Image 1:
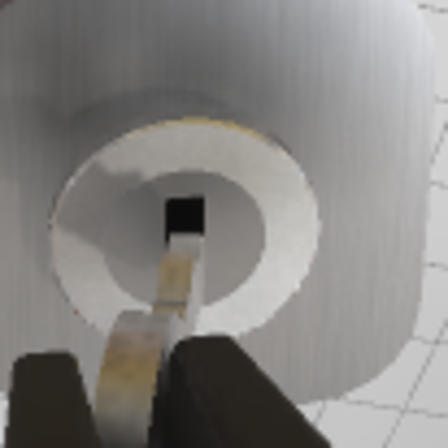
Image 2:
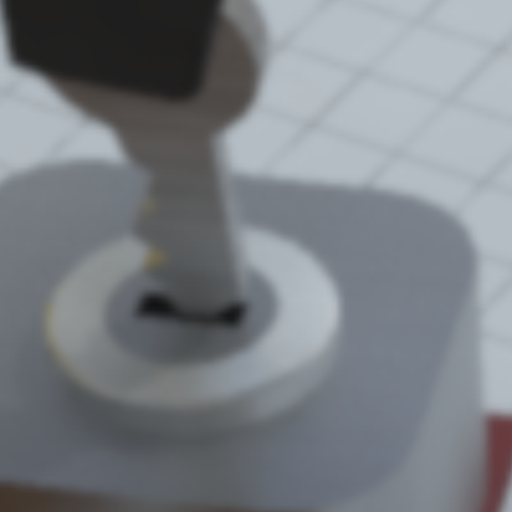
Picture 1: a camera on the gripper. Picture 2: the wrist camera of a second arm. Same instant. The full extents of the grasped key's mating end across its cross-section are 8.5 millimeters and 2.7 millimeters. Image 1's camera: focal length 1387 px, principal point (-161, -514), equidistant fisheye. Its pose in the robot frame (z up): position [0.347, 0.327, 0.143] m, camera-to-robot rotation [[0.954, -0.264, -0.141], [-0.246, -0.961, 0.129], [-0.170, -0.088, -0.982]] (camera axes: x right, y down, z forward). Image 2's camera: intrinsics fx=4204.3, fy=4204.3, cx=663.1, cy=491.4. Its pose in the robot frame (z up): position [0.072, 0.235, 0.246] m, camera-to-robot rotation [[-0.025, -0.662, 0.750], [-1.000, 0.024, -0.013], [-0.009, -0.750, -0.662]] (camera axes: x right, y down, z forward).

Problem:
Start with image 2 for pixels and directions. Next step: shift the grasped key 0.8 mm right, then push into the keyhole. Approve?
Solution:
No. That move goes the wrong way. Tilt the grasped key's back end 3° right and 10° away from the camera, pivoting on its tip. Move the grasped key 0.8 mm left. Then slide it straight in.

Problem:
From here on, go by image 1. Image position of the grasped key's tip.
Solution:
(191, 249)

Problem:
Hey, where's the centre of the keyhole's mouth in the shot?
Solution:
(184, 241)

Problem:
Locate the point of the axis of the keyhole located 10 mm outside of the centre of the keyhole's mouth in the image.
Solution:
(191, 293)

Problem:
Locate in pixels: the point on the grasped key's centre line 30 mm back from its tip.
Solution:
(137, 430)

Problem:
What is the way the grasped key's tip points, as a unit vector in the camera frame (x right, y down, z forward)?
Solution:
[0.35, 0.08, 0.94]

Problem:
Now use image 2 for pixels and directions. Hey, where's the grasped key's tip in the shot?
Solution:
(200, 302)

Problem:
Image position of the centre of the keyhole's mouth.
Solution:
(191, 309)

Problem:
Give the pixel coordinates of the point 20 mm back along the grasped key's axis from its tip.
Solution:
(167, 136)

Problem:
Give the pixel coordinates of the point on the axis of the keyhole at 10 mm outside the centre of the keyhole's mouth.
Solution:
(181, 213)

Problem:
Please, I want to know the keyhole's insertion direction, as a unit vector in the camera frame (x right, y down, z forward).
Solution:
[0.01, 0.75, 0.66]

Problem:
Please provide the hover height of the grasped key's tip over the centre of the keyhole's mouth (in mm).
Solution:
0.4 mm

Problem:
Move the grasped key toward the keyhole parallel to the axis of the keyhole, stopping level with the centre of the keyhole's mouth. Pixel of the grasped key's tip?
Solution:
(200, 306)

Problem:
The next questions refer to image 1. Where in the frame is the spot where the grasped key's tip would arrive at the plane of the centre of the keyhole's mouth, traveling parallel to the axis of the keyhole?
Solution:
(190, 247)
